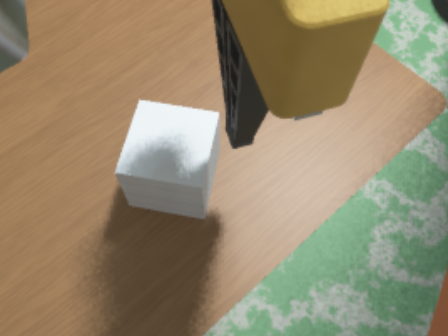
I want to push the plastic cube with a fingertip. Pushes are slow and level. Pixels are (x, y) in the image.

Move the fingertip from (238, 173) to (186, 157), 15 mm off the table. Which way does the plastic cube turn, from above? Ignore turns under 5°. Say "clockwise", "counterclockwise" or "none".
counterclockwise
